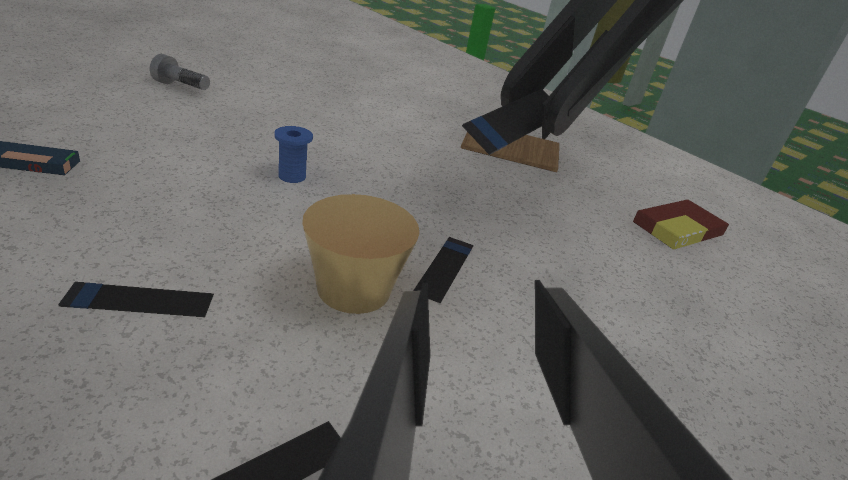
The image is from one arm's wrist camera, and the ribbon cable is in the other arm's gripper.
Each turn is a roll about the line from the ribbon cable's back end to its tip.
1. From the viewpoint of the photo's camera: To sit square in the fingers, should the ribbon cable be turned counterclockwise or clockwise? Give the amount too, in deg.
Counterclockwise, 18°
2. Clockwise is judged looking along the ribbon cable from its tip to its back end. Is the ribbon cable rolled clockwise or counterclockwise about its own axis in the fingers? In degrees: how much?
Clockwise, 18°
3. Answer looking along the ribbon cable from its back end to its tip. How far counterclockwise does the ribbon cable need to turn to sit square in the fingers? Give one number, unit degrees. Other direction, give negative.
-18
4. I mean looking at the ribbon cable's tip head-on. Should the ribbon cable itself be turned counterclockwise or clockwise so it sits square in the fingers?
Counterclockwise
